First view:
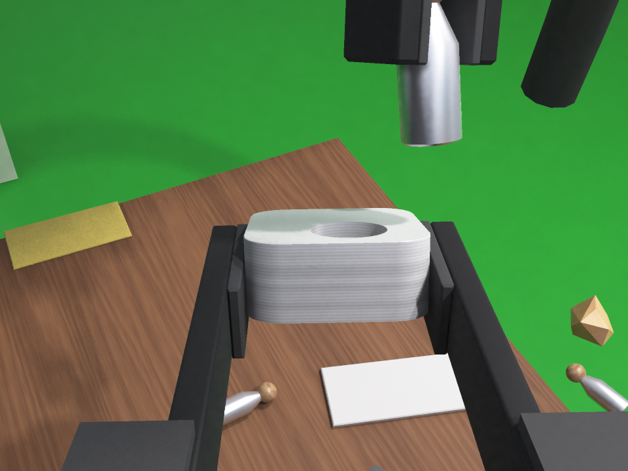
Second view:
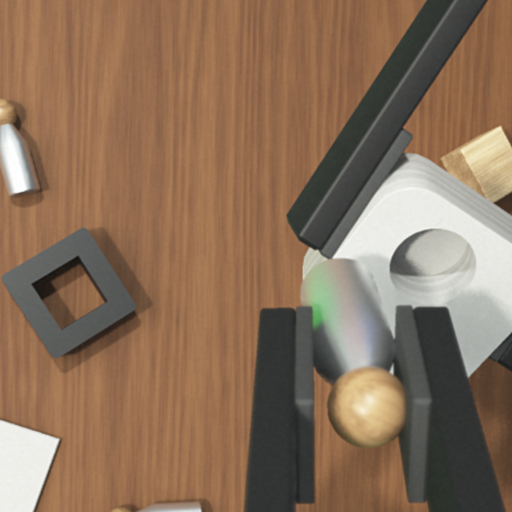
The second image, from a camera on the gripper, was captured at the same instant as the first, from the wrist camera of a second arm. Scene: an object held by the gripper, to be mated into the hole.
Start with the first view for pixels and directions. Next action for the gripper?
Swing the object's tail end 4 deg right and 4 deg farther from the camera, pivoting on its leading end. Move the object 17 mm left and 8 mm closer to the camera. Then guide it straight in.
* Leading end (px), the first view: (431, 141)
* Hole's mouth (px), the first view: (348, 229)
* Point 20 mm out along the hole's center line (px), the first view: (348, 131)
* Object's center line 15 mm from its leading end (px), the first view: (427, 68)
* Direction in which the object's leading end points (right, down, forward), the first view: [0.10, 0.96, 0.27]
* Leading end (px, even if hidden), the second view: (337, 289)
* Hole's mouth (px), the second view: (432, 267)
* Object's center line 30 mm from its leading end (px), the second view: (365, 396)
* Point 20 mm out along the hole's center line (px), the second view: (446, 325)
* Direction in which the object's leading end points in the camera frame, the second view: [-0.10, -0.53, 0.84]
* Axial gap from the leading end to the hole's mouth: 17 mm
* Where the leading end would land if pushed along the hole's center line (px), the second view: (334, 241)
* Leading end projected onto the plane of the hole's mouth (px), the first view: (429, 222)
